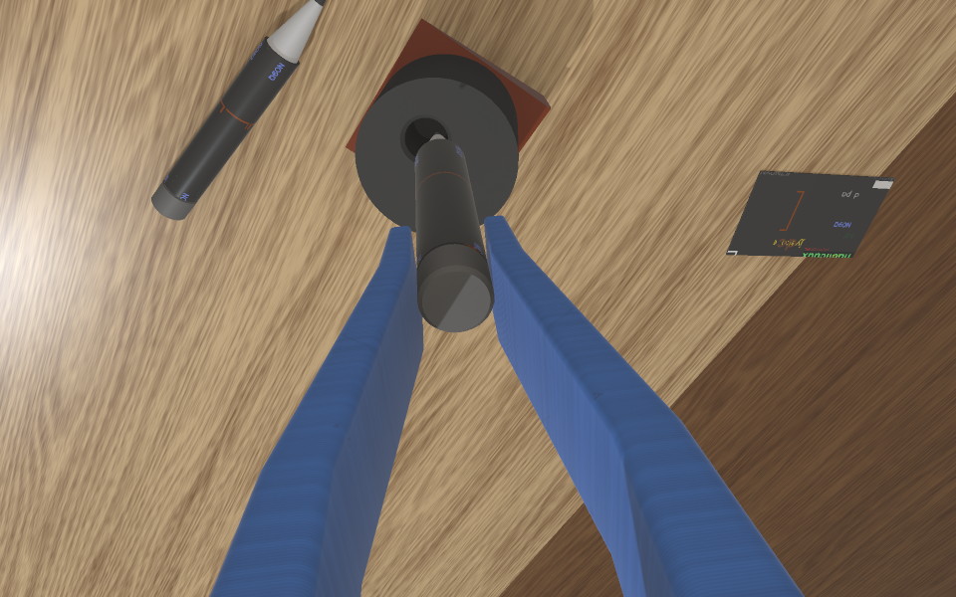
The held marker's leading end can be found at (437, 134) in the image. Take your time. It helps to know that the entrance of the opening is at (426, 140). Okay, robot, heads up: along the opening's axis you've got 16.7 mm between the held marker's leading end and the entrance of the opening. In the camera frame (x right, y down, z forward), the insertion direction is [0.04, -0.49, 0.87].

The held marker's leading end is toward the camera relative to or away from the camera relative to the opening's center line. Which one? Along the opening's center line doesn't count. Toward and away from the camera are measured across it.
Toward

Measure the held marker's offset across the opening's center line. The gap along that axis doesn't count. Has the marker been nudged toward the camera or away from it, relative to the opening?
Toward it

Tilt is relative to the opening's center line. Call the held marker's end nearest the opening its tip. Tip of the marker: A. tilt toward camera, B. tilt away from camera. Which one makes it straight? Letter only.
A

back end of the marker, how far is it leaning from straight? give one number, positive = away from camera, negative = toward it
-3°

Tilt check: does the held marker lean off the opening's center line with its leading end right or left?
Left

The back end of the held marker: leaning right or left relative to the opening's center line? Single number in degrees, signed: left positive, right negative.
-7

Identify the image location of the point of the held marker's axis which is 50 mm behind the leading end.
(442, 180)

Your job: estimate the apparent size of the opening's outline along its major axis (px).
44 px

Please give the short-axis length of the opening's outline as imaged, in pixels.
42 px

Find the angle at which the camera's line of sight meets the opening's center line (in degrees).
18 degrees

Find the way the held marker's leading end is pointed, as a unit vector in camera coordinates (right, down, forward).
[-0.08, -0.49, 0.87]

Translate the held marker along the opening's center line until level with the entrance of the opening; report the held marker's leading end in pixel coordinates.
(440, 122)

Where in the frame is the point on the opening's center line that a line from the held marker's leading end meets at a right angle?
(421, 153)

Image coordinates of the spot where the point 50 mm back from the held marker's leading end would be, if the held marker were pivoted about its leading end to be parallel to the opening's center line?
(422, 180)
